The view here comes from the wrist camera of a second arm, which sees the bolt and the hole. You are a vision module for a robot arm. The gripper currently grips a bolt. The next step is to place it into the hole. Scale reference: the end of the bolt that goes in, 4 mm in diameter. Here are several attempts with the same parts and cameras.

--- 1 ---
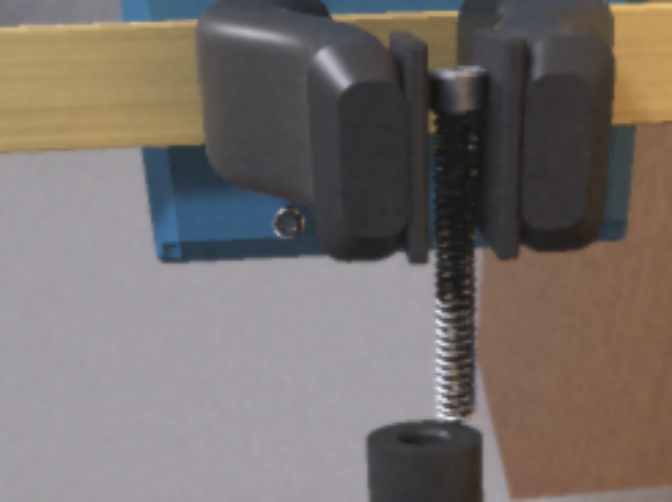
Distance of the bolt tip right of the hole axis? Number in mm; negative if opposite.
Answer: 3
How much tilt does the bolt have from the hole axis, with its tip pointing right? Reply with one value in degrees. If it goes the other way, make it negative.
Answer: -1
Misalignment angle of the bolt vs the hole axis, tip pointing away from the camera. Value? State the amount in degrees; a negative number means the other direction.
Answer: 8
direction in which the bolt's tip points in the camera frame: [0.04, 0.91, 0.40]
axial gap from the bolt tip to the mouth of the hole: 1 mm

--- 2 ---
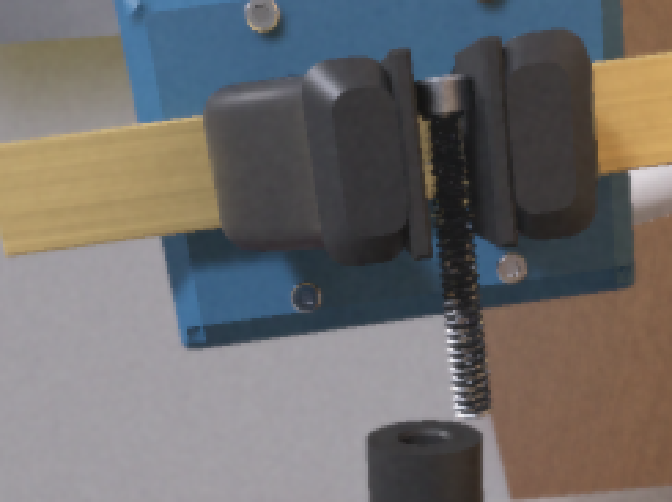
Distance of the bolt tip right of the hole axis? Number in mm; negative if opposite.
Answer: 5
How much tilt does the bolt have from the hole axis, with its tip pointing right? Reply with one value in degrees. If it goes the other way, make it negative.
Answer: 5
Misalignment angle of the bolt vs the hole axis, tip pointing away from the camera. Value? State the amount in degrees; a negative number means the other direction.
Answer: 1
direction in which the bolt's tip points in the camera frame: [0.13, 0.95, 0.29]
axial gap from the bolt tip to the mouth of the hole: 0 mm

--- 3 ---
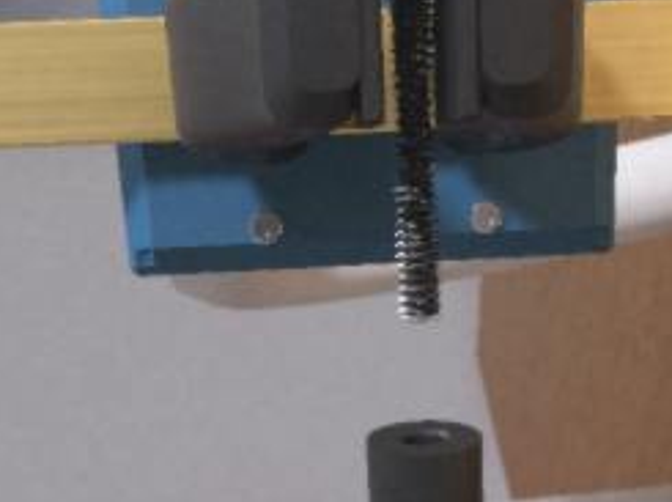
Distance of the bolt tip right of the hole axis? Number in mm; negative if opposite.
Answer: 0
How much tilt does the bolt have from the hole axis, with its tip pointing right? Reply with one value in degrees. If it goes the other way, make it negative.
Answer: 0
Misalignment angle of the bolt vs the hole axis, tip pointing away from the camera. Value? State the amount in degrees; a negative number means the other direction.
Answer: 0
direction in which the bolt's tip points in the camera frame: [0.04, 0.96, 0.28]
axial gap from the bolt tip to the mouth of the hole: 11 mm

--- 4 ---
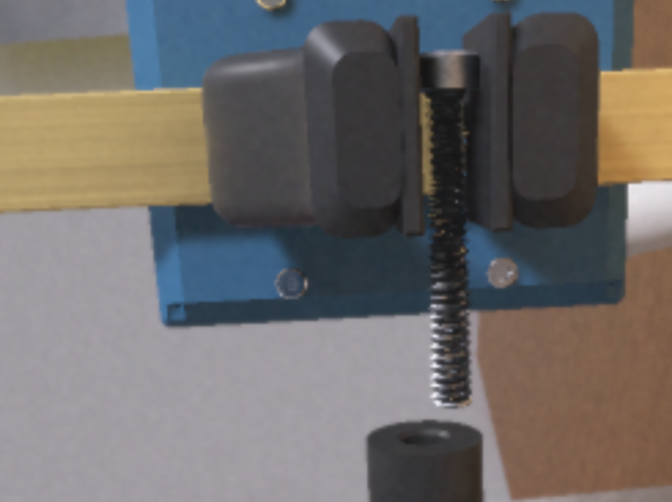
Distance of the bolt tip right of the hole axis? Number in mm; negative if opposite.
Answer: 3
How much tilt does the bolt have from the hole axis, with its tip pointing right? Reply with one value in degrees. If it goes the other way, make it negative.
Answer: 0
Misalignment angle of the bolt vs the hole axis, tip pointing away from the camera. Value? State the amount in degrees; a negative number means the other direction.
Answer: 0
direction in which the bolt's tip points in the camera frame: [0.04, 0.96, 0.28]
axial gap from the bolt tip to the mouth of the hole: 2 mm

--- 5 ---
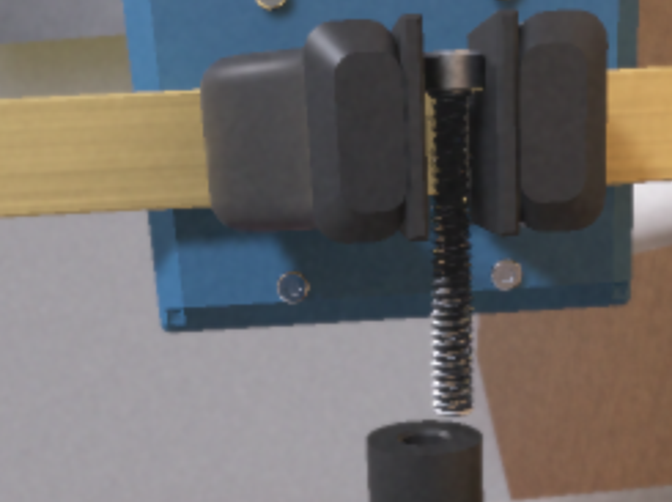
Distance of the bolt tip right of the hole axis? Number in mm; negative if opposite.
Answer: 3
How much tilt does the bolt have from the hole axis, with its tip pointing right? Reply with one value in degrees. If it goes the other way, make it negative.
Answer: -1
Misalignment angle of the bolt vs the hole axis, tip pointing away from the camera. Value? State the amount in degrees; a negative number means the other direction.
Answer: 0
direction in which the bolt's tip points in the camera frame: [0.03, 0.96, 0.28]
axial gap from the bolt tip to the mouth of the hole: 2 mm

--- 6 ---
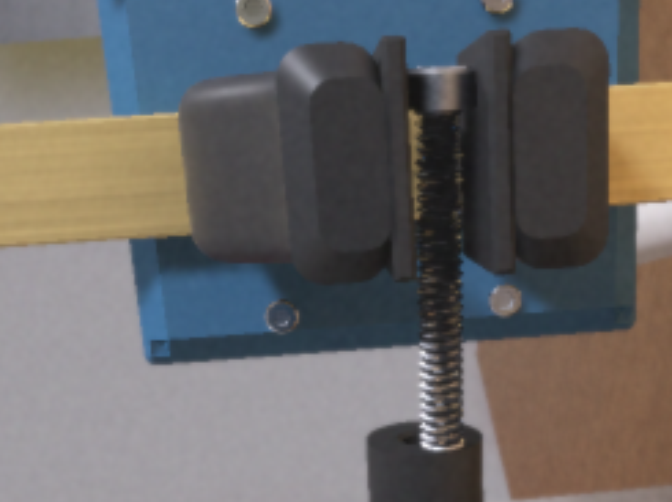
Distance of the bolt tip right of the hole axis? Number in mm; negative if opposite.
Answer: 2
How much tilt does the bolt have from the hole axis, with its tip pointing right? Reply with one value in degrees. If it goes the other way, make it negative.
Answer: -1
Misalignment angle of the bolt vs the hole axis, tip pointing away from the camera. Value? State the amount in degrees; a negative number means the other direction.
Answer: 5
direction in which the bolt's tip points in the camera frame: [0.04, 0.93, 0.36]
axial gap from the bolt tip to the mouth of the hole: 0 mm

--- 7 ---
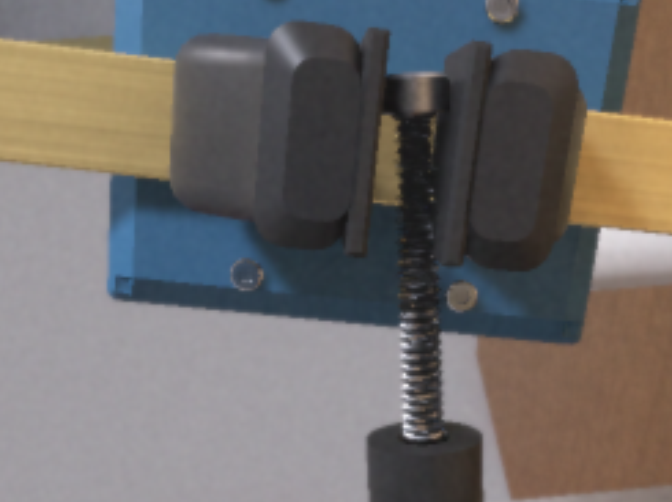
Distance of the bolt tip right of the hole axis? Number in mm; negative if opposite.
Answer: 0
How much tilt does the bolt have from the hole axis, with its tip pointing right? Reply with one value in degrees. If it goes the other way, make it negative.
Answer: 0
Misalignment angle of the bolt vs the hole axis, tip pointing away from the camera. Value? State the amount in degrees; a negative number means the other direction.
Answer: 0
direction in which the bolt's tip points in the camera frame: [0.04, 0.96, 0.28]
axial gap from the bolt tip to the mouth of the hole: 0 mm

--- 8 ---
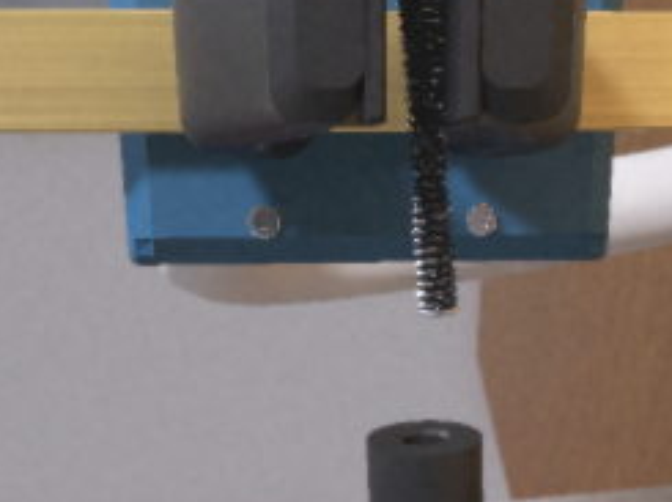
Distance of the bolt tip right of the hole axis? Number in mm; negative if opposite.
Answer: 2
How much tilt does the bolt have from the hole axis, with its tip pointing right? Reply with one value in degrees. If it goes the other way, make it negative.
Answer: 2
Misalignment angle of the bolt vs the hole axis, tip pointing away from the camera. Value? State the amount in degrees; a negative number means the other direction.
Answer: 0
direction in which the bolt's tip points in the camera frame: [0.08, 0.96, 0.28]
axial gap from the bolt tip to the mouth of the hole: 11 mm
